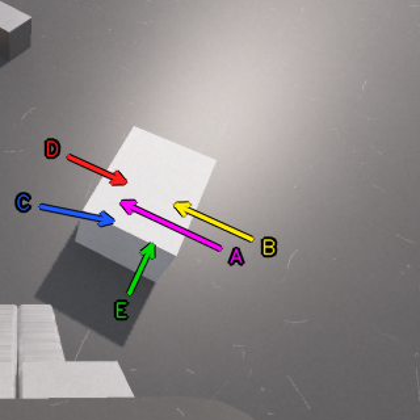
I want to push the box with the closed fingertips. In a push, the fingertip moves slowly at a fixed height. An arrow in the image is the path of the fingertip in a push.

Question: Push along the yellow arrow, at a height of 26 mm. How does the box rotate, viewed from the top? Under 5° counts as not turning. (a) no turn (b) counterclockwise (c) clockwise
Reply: a
